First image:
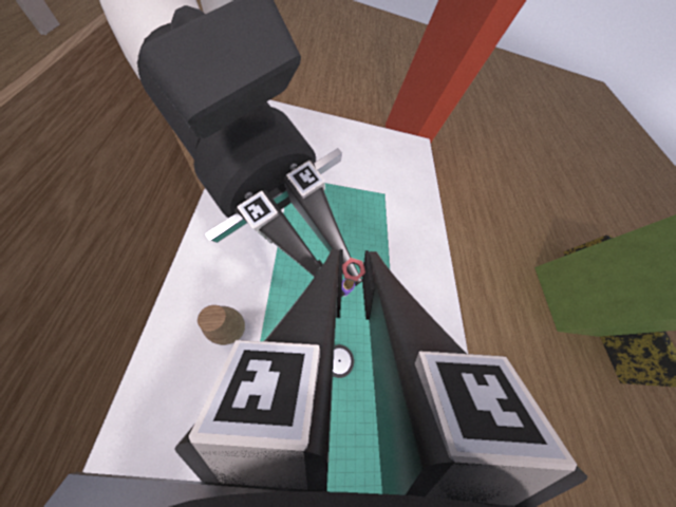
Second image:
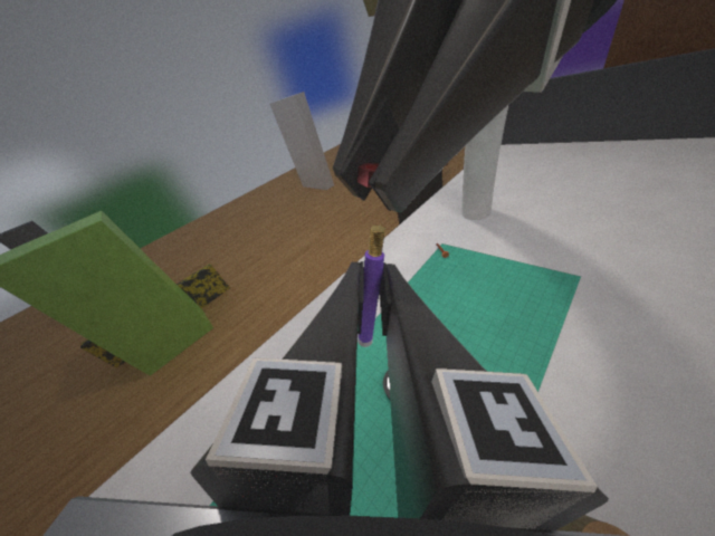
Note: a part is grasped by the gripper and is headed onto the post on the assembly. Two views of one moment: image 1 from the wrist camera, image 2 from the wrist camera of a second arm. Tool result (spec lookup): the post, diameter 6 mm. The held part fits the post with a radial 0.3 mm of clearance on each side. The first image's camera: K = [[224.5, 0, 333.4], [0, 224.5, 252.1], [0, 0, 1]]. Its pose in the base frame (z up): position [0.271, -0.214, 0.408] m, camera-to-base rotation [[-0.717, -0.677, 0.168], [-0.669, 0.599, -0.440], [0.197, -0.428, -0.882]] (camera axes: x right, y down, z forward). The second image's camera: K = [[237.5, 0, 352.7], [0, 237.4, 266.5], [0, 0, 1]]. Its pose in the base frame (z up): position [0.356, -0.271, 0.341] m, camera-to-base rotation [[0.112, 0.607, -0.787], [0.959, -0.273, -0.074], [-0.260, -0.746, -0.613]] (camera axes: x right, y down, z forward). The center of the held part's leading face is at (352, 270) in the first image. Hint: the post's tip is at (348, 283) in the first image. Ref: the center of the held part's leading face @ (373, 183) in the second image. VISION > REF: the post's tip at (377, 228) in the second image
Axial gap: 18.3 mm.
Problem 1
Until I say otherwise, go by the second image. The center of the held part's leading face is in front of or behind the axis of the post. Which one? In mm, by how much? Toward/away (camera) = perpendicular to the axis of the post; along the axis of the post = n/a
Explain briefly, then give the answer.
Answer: Leading end at (373, 183), post at (377, 228)
Gap along the axis ≈ 18.3 mm
Pushed straight on, it lands at (369, 231)
Its miss has a component of 3.8 px toward the viewer
Scale that way ≈ 1.24 px/mm
Offset = 3.8 / 1.24 = 3.1 mm
Answer: in front, 3.1 mm
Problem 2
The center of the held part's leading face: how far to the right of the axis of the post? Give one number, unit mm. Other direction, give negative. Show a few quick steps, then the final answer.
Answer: Leading end at (373, 183), post at (377, 228)
Gap along the axis ≈ 18.3 mm
Pushed straight on, it lands at (369, 231)
Its miss has a component of 8.1 px to the left
Scale that way ≈ 2.59 px/mm
Offset = 8.1 / 2.59 = 3.1 mm
Answer: -3.1
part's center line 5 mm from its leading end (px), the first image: (353, 269)
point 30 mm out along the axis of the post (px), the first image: (352, 276)
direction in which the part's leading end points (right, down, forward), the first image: [0.01, 0.23, 0.97]
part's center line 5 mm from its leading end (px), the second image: (375, 167)
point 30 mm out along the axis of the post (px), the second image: (387, 143)
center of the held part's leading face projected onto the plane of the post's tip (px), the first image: (350, 275)
